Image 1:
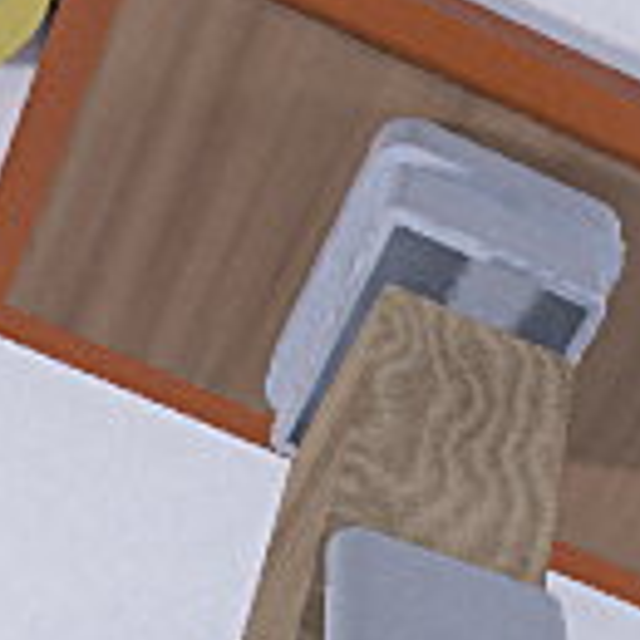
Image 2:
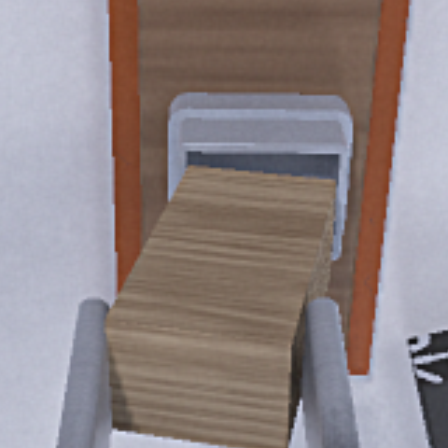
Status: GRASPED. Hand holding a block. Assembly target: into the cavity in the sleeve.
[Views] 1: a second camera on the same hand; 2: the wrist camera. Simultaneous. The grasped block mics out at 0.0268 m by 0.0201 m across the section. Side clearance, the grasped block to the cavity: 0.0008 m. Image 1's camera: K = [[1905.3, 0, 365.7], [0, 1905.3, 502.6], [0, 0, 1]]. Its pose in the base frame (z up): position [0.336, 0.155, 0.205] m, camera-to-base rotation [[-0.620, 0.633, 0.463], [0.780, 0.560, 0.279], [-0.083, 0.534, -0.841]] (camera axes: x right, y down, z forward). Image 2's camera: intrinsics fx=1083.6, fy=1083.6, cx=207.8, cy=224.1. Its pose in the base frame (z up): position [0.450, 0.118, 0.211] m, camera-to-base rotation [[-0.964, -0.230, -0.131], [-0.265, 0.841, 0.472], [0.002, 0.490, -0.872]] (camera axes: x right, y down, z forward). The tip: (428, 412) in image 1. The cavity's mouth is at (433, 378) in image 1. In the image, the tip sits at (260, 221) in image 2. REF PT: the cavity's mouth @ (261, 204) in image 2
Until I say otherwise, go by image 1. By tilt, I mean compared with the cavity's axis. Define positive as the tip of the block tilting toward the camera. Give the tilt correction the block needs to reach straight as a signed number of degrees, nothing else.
-12
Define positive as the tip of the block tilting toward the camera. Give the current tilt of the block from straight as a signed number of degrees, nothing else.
12
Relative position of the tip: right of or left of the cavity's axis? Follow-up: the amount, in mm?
left, 0.2 mm
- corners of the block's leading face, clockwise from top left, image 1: (386, 280), (575, 360), (465, 529), (291, 459)
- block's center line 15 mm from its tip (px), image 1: (406, 515)
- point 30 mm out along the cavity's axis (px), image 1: (416, 536)
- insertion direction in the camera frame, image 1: [0.08, -0.53, 0.84]
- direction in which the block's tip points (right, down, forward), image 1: [0.16, -0.69, 0.70]
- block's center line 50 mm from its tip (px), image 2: (197, 388)
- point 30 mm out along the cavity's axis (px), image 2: (269, 291)
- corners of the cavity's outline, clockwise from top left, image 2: (186, 151), (340, 153), (332, 254), (185, 252)
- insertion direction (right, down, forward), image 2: [0.00, -0.49, 0.87]
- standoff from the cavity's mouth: 6.5 mm
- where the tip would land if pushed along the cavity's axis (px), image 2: (258, 204)
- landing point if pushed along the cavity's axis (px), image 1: (431, 381)
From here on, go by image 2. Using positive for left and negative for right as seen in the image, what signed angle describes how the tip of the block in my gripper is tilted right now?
-13°
